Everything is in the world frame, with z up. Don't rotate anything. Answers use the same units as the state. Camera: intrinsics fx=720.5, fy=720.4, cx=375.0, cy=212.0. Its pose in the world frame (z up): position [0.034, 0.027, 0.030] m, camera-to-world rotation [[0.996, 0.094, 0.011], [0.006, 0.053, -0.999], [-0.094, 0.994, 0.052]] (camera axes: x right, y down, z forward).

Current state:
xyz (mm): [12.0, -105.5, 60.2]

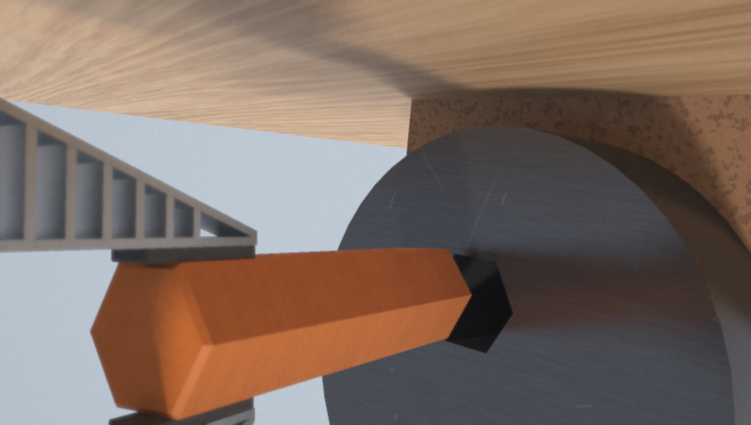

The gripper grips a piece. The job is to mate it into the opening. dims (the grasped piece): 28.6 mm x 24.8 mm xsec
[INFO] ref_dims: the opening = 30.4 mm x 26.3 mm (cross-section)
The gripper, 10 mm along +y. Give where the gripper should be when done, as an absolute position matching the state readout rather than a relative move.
[12.0, -95.5, 60.2]
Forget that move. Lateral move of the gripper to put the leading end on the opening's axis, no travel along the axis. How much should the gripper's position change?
[4.7, 5.1, 2.4]
